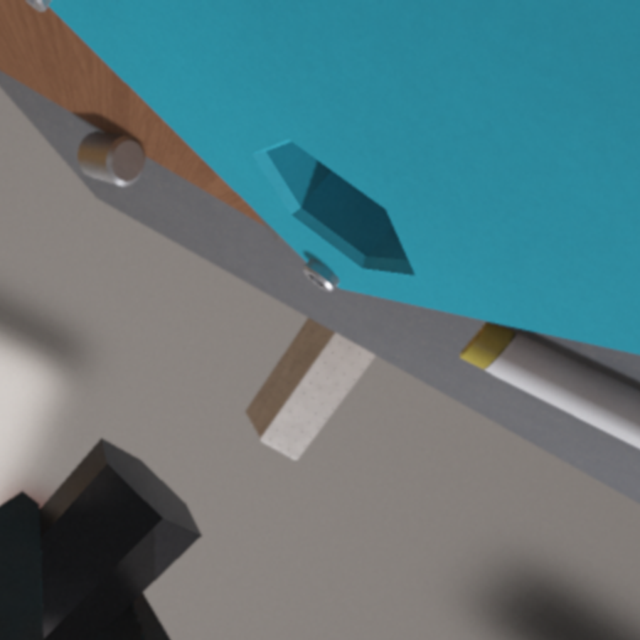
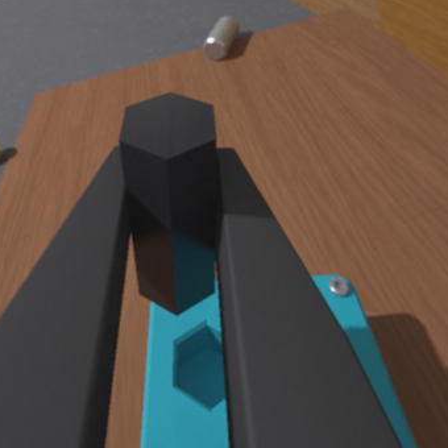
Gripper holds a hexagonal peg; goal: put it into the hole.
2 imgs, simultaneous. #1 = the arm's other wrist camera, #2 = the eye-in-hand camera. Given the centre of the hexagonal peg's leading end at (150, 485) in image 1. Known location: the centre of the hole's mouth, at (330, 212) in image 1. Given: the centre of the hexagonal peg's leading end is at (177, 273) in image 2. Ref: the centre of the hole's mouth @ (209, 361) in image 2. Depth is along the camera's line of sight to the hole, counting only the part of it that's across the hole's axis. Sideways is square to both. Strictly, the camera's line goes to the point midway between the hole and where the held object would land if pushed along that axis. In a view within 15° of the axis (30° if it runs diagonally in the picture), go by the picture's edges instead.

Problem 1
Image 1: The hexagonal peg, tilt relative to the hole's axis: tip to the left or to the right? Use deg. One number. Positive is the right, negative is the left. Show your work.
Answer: Tip at (150, 485)
20 mm back along its center line: (61, 579)
If it were straight, that would be at (64, 579)
The difference has a component of 2.0 px to the left
At about 6.57 px/mm, that's 2.0 / 6.57 = 0.3 mm
Its tail end leans asin(0.3 / 20) = 1° that way, so its tip points to the right
So: 1
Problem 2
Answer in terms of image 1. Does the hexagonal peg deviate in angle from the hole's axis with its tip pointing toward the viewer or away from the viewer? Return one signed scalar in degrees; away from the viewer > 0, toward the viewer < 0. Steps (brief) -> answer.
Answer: If it were straight, the hexagonal peg would be seen about 104° from end-on
It's seen about 102° from end-on
Its tail end leans 104 - 102 = 2° toward the viewer, so its tip points away from the viewer
So: 2
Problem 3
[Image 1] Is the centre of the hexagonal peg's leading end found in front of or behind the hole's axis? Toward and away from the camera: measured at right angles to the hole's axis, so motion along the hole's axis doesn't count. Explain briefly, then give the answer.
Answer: Image 1: tip at (150, 485), hole at (330, 212)
Image 2: tip at (177, 273), hole at (209, 361)
Let g be the gap along the axis, d the offset away from image 1's camera, and s the offset to the right in image 1
s ≈ 5.8 mm
In image 1 it looks 36.3 mm out along the axis: 0.97 g + 0.26 d - 0.01 s = 36.3
In image 2 it looks 16.7 mm out along the axis: 0.45 g + 0.84 d - 0.32 s = 16.7
Solving: g = 36.9 mm, d = 2.3 mm
So: behind
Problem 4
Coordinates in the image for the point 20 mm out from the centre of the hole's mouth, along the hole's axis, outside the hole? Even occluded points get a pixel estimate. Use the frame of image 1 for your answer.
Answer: (203, 359)
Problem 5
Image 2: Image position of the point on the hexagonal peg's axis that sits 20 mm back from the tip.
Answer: (173, 213)
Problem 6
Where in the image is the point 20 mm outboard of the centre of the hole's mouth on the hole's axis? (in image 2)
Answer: (206, 317)
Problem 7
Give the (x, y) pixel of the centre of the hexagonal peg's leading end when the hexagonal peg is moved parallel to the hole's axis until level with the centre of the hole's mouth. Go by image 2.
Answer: (185, 361)
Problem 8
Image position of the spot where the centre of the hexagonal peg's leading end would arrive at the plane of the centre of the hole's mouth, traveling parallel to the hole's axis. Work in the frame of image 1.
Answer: (366, 251)
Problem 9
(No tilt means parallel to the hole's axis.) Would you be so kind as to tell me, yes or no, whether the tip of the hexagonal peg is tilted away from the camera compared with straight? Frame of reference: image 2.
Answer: Yes
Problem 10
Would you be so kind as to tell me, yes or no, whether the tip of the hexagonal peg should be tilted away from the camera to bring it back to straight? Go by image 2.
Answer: No
